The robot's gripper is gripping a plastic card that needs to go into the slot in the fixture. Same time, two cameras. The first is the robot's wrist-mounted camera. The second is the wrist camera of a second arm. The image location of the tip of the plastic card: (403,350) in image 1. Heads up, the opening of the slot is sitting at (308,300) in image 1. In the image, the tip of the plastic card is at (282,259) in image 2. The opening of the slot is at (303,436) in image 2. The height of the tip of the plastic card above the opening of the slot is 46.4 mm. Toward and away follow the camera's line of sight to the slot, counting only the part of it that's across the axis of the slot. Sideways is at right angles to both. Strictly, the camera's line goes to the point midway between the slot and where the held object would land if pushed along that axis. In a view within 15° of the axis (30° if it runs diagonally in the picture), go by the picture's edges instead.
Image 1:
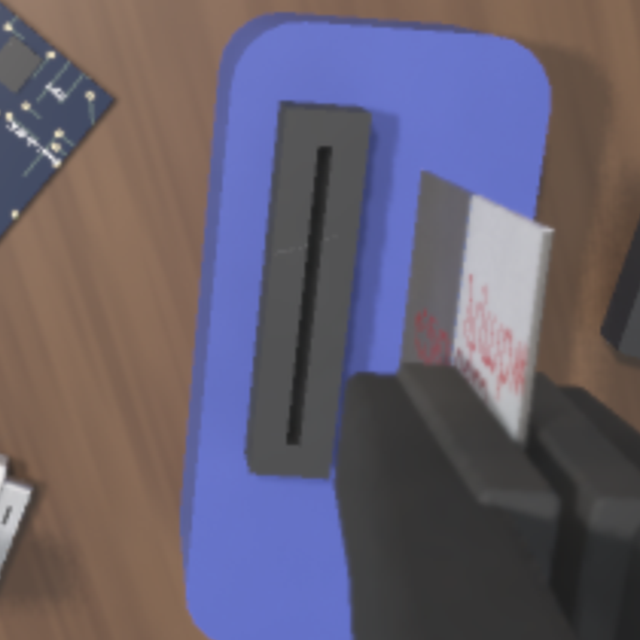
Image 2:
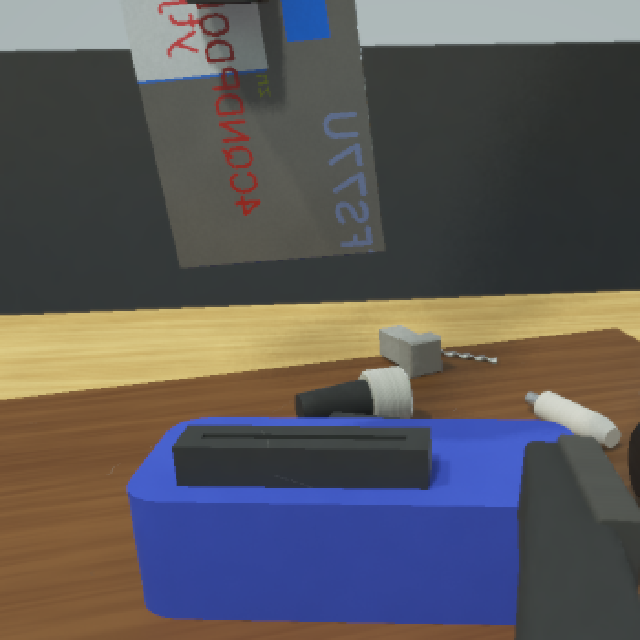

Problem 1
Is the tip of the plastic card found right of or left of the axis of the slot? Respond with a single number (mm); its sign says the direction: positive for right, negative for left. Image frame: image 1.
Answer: 9.1
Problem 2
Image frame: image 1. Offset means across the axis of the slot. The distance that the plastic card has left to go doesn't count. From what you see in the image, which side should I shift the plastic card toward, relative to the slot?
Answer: The left
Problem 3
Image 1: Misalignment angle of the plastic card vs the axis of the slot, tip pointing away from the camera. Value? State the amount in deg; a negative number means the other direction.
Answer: 6.3
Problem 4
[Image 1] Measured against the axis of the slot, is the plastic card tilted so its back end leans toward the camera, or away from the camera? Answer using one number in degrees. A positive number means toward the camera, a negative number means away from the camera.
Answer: 6.3
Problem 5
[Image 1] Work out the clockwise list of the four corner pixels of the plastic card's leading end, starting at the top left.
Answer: (419,179), (426,179), (388,514), (382,513)
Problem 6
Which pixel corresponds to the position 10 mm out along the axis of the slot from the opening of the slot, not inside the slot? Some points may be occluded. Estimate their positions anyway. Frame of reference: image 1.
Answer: (315,313)
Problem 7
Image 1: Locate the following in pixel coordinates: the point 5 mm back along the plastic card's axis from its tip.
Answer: (407,356)
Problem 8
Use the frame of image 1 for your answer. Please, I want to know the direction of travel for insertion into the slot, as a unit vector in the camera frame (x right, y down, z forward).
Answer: [0.00, -0.28, 0.96]
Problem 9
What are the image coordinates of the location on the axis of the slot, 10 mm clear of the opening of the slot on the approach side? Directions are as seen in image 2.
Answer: (301,402)
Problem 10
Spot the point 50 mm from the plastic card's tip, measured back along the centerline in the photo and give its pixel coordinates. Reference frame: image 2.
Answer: (246,53)
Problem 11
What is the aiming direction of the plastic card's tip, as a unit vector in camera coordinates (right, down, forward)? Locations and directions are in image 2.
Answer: [0.10, 0.88, 0.46]
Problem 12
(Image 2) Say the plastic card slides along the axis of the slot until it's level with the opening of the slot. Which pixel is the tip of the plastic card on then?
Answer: (294,424)
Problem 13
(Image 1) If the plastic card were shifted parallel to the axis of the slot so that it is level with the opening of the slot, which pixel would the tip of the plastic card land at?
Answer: (356,281)
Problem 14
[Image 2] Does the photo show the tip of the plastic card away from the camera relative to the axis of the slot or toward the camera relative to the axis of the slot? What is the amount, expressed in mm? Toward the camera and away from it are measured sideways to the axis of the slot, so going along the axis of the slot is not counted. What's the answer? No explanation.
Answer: Away, 8.9 mm
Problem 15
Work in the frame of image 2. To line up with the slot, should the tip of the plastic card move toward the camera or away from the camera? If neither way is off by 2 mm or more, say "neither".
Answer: Toward
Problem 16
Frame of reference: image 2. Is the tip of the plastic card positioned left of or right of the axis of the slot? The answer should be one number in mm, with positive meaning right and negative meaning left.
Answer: -2.3
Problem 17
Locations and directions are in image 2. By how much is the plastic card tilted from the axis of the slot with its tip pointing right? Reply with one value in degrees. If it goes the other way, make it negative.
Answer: 5.5
